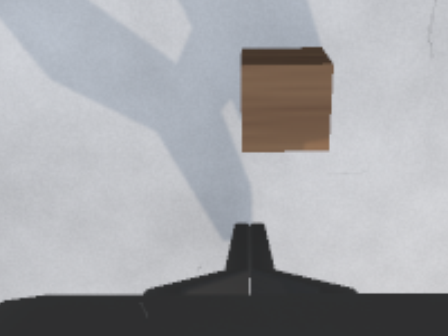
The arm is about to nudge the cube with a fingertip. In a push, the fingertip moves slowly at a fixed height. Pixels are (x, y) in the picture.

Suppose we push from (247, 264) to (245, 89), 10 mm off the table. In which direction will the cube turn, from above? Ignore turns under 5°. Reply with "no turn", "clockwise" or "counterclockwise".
clockwise
